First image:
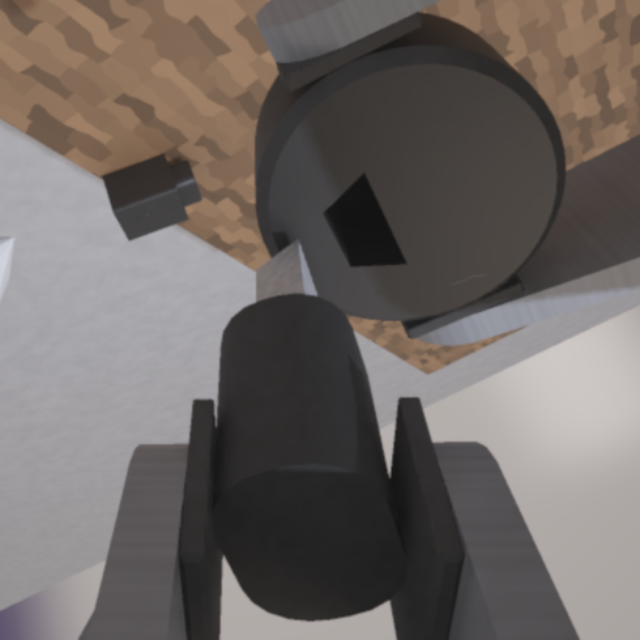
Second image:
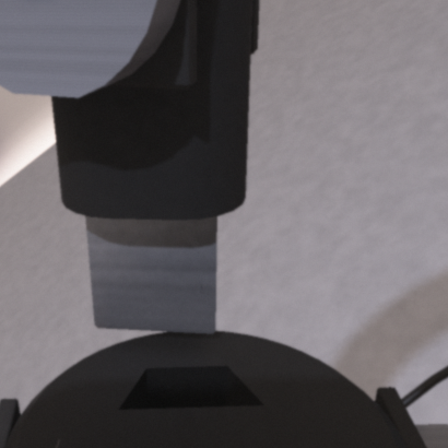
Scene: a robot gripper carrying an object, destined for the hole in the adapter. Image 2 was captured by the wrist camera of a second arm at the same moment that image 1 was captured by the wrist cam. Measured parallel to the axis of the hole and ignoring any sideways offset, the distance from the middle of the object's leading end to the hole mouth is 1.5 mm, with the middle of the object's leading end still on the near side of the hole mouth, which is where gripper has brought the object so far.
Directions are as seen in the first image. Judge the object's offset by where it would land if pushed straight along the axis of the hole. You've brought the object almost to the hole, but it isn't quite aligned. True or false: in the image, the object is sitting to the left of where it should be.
True
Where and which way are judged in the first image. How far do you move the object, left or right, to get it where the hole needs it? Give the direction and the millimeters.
10.0 mm right
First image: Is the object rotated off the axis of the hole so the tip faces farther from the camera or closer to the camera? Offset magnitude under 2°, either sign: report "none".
none
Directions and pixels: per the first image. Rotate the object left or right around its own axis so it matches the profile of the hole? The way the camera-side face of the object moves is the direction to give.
left
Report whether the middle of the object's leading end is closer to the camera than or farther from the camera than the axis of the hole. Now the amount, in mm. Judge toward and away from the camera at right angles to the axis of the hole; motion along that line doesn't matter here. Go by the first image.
farther, 5.8 mm
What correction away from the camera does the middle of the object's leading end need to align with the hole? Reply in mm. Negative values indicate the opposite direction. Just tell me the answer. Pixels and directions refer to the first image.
-5.8
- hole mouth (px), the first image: [361, 230]
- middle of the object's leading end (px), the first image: [289, 288]
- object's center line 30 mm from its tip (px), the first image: [304, 470]
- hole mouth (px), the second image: [188, 386]
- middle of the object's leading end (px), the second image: [157, 317]
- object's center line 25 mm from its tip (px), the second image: [150, 105]
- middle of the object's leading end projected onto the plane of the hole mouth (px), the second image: [158, 327]
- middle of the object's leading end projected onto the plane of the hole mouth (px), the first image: [289, 281]
